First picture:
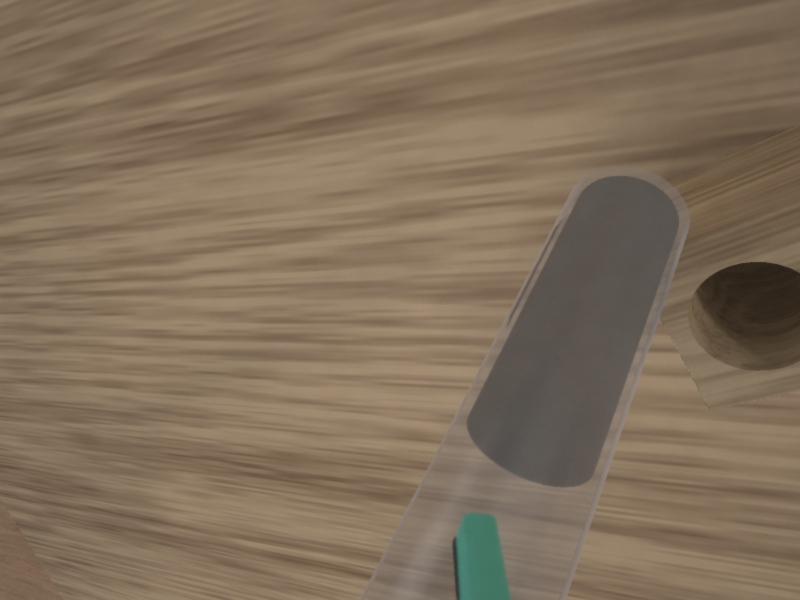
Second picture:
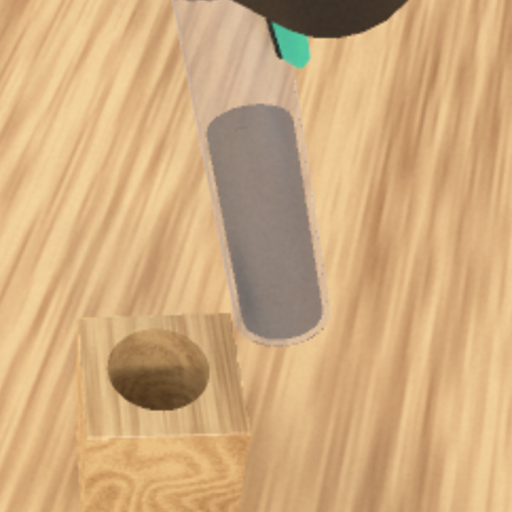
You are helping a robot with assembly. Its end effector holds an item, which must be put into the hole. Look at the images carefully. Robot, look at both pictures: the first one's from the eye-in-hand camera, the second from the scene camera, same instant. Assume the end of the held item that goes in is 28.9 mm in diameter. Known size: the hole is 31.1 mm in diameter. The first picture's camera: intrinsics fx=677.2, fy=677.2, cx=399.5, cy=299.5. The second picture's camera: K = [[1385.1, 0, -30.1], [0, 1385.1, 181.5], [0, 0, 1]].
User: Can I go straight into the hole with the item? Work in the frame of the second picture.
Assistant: Not yet. Swing the item's tail end 14.6 degrees to the right and 9.4 degrees toward the viewer, pivoting on its tip. Move the item 35.1 mm to the left and 22.9 mm toward the viewer. Then guide it straight in.
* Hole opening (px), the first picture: [755, 318]
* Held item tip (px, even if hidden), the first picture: [627, 213]
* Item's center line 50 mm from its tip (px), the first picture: [562, 365]
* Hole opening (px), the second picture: [158, 368]
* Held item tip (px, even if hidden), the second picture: [282, 317]
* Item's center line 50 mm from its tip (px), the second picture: [259, 185]
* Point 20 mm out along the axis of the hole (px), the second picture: [161, 327]
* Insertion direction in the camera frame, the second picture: [0.04, 0.70, 0.71]
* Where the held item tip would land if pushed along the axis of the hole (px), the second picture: [280, 328]
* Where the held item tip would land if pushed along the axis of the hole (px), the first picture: [630, 205]
